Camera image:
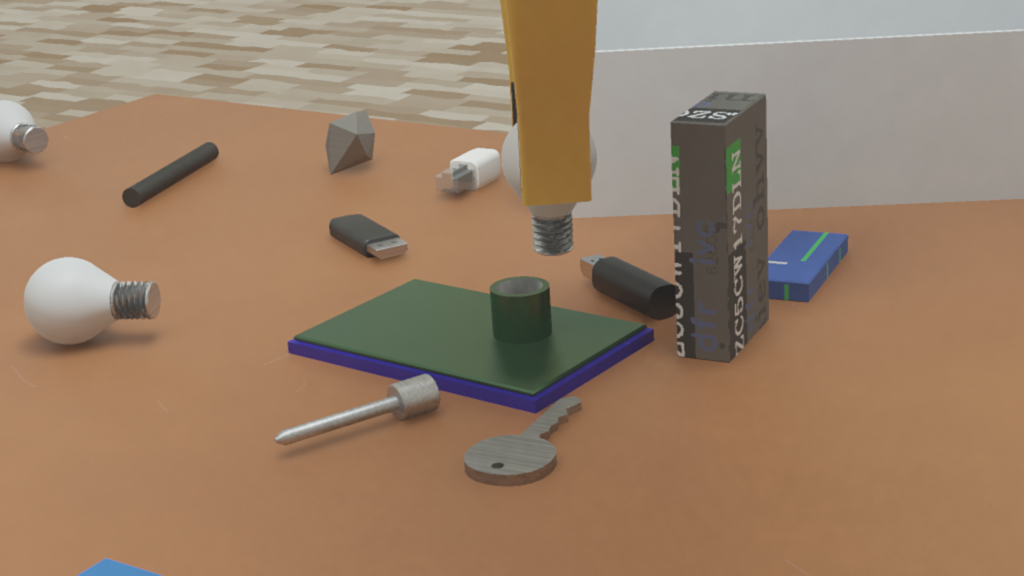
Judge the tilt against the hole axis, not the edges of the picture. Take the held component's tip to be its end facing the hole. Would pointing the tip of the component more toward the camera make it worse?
No
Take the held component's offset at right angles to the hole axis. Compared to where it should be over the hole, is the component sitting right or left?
right
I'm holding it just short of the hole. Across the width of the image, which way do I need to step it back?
To the left.
